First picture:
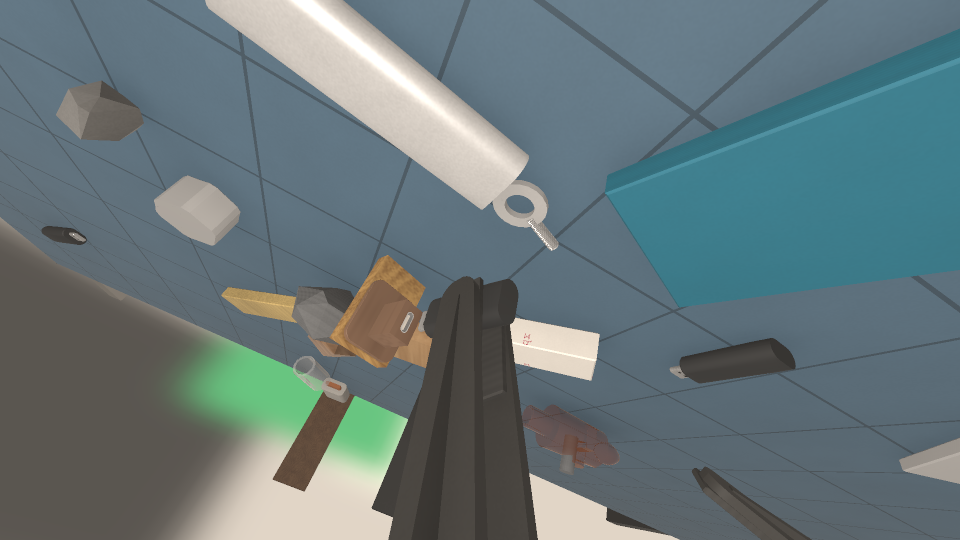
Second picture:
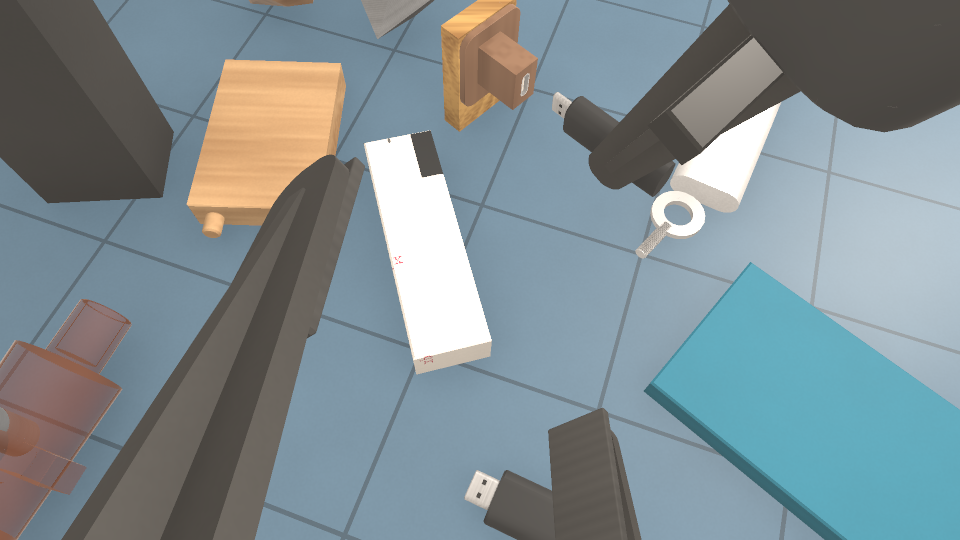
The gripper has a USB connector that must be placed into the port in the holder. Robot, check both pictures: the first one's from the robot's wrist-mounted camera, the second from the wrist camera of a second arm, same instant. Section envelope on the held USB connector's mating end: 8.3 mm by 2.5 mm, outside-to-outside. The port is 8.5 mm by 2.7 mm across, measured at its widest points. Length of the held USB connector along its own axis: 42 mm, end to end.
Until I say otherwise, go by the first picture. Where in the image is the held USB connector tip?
(422, 321)
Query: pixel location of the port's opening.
(407, 322)
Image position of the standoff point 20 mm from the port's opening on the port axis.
(440, 316)
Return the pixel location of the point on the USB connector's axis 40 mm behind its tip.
(504, 302)
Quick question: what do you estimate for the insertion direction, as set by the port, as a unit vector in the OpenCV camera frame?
[-0.74, 0.19, 0.65]
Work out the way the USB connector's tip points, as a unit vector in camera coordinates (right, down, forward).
[-0.73, 0.24, 0.64]
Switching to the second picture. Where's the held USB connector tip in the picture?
(554, 100)
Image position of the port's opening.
(525, 84)
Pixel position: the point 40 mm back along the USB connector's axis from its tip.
(659, 177)
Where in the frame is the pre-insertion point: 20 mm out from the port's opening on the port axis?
(573, 120)
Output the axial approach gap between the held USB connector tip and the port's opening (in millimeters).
11.5 mm
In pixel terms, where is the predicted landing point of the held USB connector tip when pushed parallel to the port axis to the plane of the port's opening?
(527, 80)
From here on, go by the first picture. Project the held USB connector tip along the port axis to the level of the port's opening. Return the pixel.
(404, 324)
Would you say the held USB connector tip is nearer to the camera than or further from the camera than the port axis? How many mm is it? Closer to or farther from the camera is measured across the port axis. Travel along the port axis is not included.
nearer, 1.5 mm
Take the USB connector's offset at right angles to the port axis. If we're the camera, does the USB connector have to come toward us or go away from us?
away from us
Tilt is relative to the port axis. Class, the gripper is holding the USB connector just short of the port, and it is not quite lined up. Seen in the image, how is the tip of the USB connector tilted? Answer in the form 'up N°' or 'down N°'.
down 2.7°
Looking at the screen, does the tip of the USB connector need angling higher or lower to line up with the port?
Higher
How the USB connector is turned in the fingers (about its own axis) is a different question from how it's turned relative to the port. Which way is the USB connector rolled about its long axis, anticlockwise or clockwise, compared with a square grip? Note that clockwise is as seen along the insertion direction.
anticlockwise
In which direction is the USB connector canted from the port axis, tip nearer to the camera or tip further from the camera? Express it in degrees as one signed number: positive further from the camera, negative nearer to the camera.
0.1
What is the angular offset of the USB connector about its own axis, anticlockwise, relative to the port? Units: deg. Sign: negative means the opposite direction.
7.0
